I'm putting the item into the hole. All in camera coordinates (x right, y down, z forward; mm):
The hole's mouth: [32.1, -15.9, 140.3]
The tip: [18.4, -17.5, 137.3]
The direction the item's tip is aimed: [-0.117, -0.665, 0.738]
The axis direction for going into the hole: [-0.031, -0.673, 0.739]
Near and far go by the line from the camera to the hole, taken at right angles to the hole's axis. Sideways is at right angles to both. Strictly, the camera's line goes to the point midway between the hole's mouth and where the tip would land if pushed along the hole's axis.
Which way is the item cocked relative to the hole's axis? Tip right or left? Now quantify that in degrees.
left, 5°
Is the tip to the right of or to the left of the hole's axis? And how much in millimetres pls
left, 12 mm
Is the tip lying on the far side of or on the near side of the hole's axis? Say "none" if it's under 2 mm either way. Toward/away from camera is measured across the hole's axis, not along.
near side
